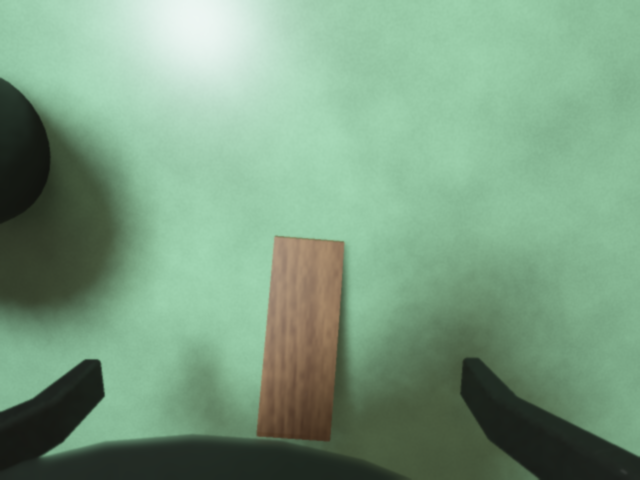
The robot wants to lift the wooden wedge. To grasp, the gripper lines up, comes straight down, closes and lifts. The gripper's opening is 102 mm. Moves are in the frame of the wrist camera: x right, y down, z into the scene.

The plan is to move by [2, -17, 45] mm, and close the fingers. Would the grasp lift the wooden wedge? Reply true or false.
true
